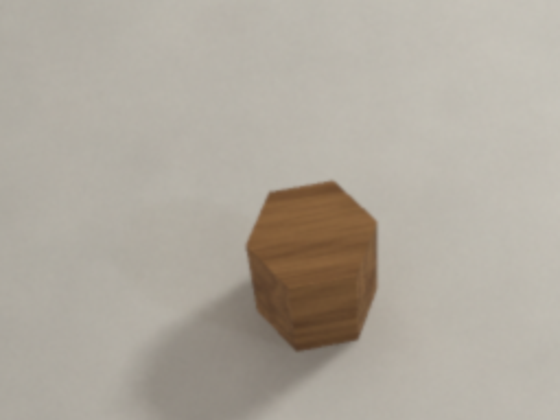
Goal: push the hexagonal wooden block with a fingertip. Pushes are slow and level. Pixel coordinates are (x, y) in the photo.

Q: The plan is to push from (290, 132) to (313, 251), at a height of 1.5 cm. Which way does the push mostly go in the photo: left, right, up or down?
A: down

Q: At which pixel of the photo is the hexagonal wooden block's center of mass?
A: (314, 267)

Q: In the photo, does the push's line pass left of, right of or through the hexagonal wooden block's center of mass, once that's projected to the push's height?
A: Through it

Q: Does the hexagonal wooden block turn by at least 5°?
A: No.
